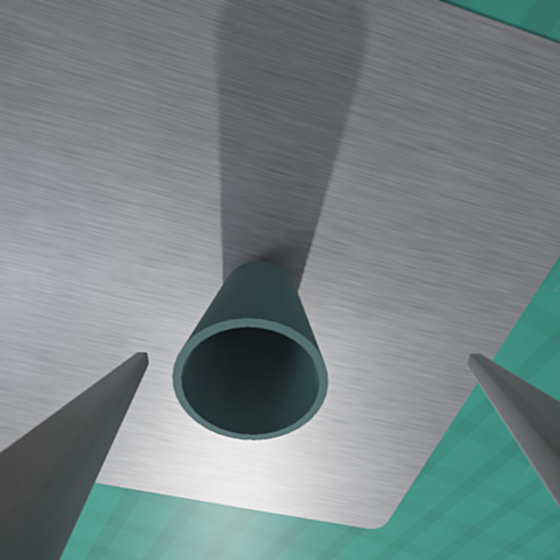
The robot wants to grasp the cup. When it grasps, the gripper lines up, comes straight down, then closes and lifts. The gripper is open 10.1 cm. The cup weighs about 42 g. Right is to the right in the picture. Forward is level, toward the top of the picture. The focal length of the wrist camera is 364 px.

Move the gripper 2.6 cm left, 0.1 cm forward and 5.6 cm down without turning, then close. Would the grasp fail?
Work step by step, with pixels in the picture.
Open fingertips: (129, 279) and (353, 280)
Their height above the table: 3.9 cm
Way in: clear.
The fingers overlap it by 3.7 cm from their tips.
They only catch its edge, so the first finger pushes it aside.
Answer: Yes.

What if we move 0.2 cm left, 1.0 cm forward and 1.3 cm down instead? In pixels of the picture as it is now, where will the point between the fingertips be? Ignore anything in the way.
(301, 310)

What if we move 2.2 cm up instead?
(315, 410)

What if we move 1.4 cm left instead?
(264, 358)

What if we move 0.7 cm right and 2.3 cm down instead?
(322, 319)
